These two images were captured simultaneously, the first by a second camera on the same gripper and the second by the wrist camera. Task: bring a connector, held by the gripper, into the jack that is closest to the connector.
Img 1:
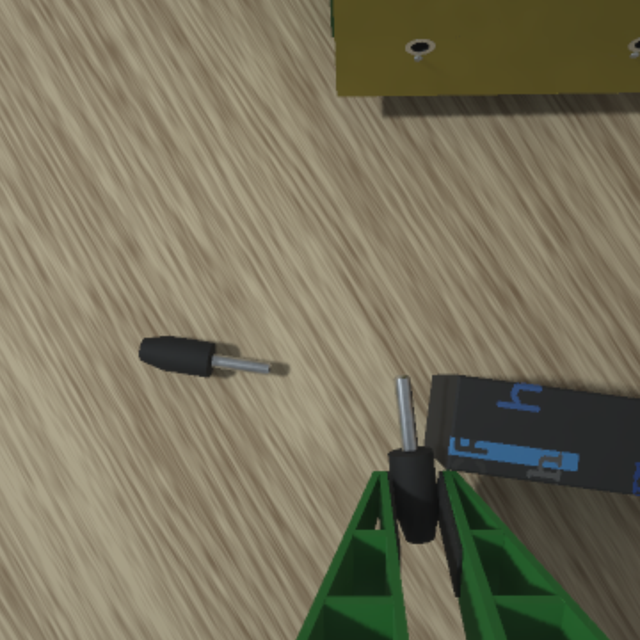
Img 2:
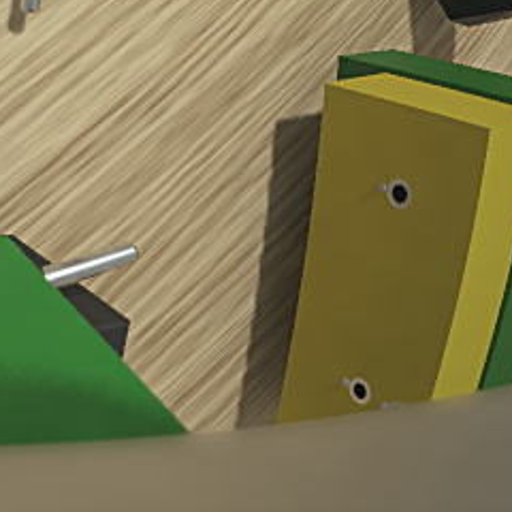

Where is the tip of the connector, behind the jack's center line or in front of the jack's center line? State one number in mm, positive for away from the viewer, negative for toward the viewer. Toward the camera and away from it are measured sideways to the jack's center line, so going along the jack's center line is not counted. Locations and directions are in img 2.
-3
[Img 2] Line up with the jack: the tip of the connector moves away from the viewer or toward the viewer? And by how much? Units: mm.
away, 3 mm
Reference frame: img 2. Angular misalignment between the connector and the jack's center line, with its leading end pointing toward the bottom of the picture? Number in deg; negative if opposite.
-2.7
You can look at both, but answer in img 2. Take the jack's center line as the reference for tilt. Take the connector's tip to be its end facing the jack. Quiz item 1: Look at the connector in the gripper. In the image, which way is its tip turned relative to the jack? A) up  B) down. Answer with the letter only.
A
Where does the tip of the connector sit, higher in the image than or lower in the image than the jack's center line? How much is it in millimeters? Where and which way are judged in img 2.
higher, 5 mm
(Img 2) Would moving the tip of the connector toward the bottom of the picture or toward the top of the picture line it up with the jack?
down
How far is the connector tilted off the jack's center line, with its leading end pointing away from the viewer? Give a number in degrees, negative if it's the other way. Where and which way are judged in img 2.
-7.4
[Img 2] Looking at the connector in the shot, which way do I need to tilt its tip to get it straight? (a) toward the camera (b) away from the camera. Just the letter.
b
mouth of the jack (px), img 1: (420, 47)
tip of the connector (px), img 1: (401, 375)
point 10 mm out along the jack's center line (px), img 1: (420, 87)
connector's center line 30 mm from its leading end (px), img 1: (416, 502)
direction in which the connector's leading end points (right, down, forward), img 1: [-0.12, -0.99, -0.02]
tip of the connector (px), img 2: (133, 251)
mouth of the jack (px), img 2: (399, 193)
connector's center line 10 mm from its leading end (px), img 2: (80, 268)
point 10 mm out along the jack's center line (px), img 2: (375, 202)
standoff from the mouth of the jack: 79 mm
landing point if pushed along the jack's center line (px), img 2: (403, 170)
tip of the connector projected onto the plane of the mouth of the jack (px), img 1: (396, 46)
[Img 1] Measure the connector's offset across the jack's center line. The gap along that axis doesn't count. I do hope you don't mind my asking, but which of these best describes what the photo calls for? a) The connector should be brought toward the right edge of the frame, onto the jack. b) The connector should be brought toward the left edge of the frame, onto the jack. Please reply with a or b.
a
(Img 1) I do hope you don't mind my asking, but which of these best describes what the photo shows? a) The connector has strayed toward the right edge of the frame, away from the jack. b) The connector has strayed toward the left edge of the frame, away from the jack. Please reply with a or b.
b
